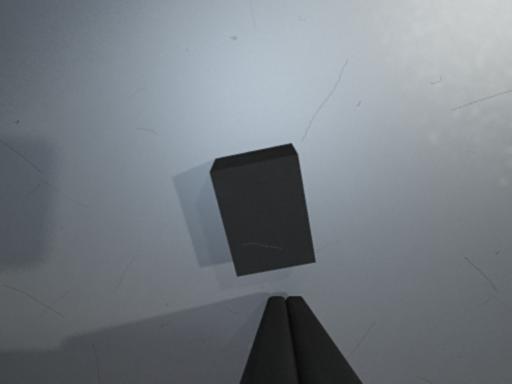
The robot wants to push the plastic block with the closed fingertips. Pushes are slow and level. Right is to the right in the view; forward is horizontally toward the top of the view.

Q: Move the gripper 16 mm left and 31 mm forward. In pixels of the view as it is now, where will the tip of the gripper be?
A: (236, 227)

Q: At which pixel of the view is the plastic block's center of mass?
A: (264, 209)

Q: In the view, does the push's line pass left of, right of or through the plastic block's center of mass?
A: Left of it

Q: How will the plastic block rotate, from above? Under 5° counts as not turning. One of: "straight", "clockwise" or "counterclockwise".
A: clockwise
